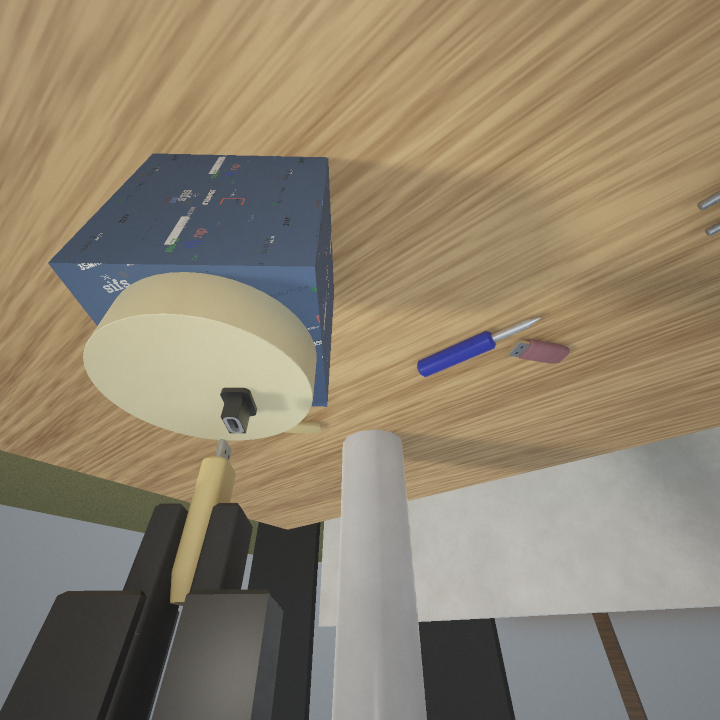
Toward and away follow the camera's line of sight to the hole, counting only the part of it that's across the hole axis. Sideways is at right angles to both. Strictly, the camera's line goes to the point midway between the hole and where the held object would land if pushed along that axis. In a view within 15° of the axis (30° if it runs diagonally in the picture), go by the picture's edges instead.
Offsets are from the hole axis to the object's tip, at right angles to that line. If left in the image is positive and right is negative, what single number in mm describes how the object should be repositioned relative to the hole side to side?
-1 mm
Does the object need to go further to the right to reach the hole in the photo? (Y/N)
Y
